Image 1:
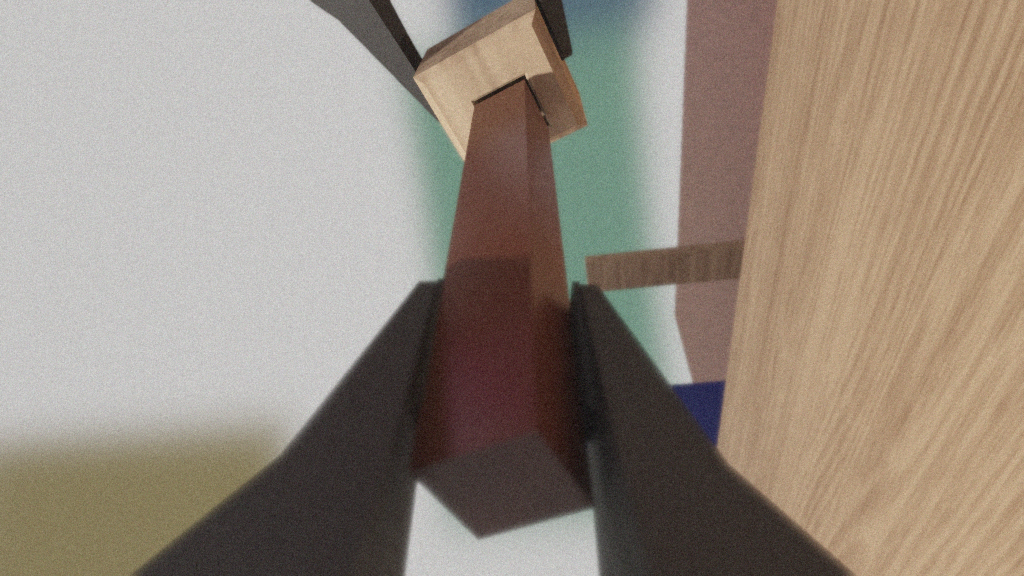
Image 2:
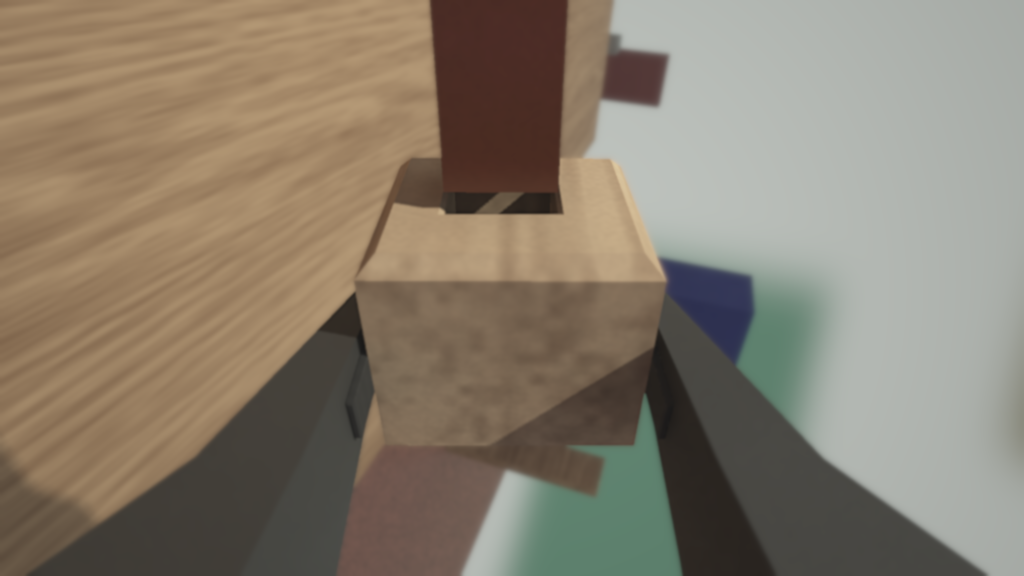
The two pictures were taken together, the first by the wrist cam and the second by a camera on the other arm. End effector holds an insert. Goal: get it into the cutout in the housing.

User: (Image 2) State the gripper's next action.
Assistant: It's lined up and straight, so slide it straight in.

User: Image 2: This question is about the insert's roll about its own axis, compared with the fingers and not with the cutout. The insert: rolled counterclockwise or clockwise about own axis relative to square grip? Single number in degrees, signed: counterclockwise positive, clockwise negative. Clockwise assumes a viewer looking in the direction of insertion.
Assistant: 29
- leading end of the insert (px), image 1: (512, 117)
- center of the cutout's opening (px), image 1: (512, 114)
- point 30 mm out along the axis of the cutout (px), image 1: (510, 178)
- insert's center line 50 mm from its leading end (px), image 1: (509, 251)
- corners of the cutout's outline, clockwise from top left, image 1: (474, 102), (524, 75), (549, 125), (500, 149)
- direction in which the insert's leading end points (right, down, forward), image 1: [0.01, -0.60, 0.80]
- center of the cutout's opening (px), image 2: (501, 187)
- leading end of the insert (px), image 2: (501, 169)
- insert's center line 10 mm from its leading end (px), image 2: (500, 71)
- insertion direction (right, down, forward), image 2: [0.00, 0.82, 0.58]
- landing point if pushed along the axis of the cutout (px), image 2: (501, 187)
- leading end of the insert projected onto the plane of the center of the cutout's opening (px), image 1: (512, 113)
